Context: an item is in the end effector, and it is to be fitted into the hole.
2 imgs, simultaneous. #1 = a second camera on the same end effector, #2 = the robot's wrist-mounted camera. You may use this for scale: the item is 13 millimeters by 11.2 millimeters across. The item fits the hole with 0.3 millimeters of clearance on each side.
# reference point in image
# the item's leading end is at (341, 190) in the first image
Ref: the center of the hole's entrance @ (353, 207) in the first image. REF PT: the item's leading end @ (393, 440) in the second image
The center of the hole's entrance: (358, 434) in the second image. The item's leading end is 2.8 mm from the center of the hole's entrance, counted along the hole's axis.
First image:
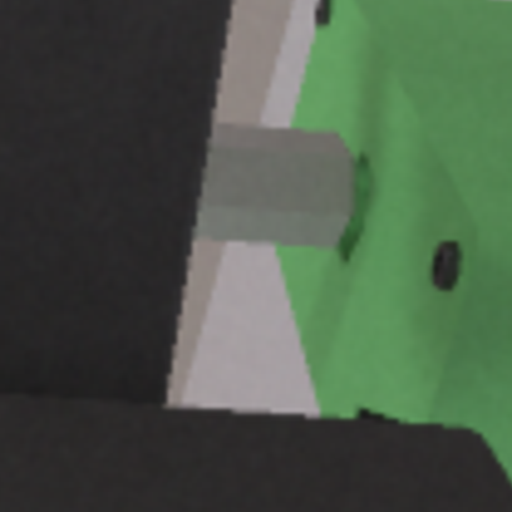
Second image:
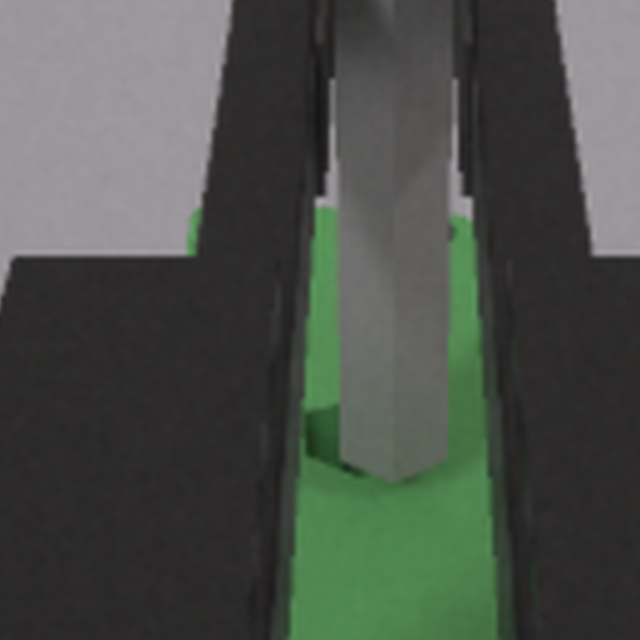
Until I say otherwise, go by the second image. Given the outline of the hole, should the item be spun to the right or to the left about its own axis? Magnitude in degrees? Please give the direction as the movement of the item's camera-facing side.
right, 2 degrees

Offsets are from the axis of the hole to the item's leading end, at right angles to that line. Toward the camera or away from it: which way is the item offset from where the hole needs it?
Toward

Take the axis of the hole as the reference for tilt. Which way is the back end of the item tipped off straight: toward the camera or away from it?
The back end is tipped toward the camera.

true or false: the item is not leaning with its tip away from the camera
false

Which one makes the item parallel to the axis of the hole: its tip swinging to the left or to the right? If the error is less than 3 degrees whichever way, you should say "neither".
left

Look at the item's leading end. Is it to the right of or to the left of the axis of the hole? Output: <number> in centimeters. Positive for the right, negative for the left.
0.4
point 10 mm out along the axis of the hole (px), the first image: (264, 190)
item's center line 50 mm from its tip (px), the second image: (393, 39)
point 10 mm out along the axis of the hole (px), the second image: (365, 353)
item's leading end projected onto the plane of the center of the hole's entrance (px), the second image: (391, 463)
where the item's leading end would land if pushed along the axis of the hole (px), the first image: (367, 195)
